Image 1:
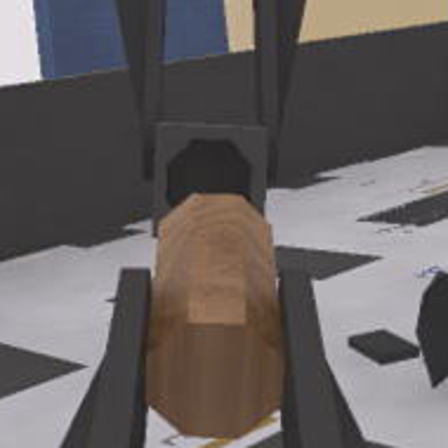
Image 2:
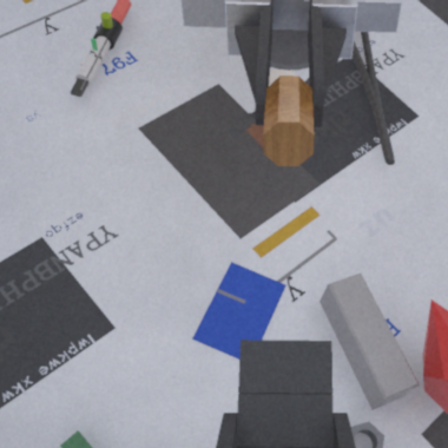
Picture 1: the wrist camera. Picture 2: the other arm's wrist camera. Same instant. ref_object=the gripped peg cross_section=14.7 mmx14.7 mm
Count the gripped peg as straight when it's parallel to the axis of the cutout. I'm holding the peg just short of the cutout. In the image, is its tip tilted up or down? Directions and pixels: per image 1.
Up
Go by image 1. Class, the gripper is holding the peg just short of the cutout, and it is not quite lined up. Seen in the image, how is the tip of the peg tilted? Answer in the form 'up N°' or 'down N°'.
up 24°
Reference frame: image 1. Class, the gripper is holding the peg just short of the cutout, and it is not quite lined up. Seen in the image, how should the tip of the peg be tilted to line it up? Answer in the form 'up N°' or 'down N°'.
down 24°
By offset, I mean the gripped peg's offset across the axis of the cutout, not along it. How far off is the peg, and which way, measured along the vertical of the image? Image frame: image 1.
3.8 mm toward the bottom
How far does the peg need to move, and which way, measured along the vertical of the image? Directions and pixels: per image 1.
3.8 mm toward the top
